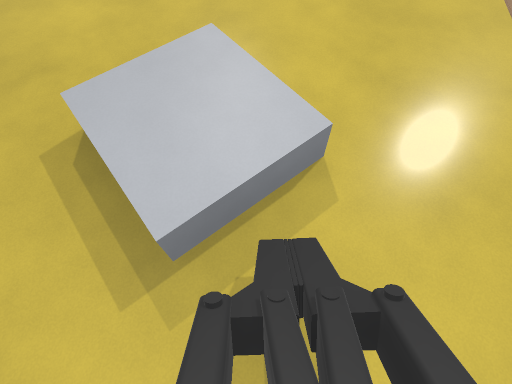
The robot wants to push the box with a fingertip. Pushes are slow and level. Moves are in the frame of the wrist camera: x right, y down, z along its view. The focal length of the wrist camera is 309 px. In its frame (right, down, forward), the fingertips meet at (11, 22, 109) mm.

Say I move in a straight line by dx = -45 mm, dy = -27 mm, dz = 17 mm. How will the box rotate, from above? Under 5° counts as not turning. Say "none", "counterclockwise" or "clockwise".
clockwise
